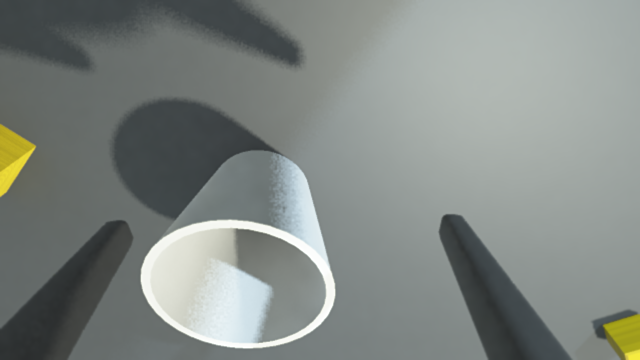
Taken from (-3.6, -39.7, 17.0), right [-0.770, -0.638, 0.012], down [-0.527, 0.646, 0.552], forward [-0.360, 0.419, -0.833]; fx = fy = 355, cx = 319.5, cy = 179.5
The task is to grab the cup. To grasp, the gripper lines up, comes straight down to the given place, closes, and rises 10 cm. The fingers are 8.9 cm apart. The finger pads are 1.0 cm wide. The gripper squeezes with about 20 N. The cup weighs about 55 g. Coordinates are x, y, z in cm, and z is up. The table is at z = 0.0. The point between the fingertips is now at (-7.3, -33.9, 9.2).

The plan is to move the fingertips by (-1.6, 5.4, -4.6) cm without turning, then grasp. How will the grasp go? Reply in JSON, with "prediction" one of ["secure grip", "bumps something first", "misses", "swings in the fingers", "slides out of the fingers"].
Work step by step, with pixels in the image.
Open fingertips: (157, 248) and (344, 244)
Their height above the table: 4.6 cm
Way in: clear.
The fingers overlap it by 2.7 cm from their tips.
Width at the pads: 7.7 cm
Once gripped, the pads press on it head-on.
Weight: about 55 g
Center of mass: (253, 230), 0.3 cm horizontally from the middle of where it's gripped
The pads can hold that.
Answer: {"prediction": "secure grip"}
